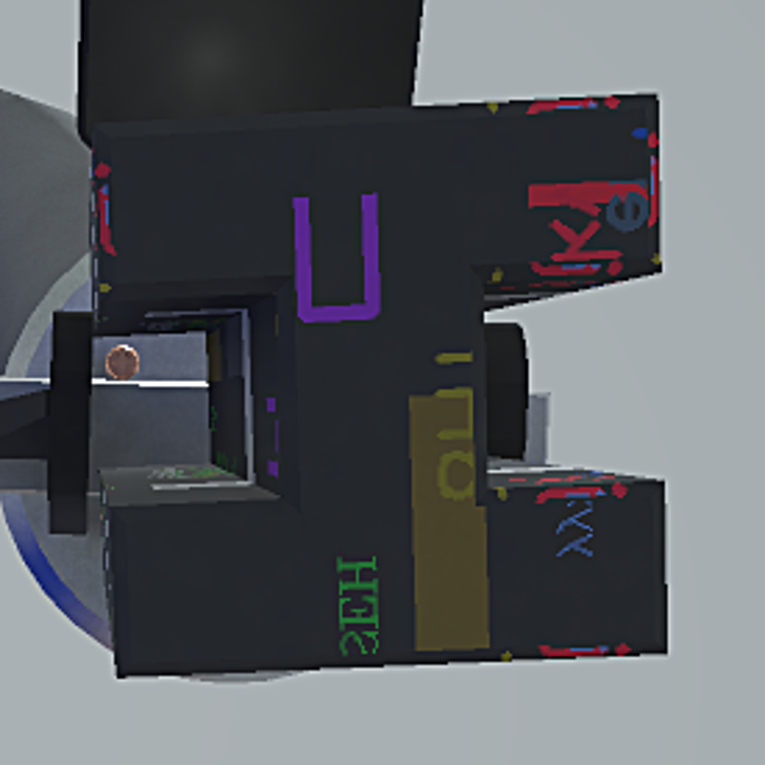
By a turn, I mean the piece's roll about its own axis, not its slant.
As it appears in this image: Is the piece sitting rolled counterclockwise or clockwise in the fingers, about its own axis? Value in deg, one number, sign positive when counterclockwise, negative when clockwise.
4
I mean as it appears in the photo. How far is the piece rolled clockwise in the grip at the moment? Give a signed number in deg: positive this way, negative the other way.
-4
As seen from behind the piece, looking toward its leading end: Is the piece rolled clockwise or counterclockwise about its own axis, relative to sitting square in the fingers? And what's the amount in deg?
clockwise, 4°
